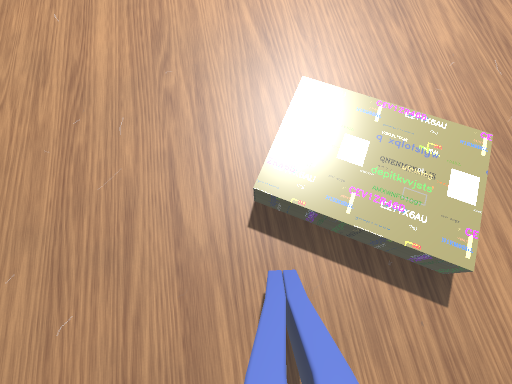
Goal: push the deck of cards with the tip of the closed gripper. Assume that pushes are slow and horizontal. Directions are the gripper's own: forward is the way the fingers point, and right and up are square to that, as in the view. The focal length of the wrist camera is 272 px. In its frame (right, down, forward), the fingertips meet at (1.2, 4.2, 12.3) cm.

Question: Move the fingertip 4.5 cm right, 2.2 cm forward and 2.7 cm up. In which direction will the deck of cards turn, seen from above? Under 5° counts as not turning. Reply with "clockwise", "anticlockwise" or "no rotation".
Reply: anticlockwise
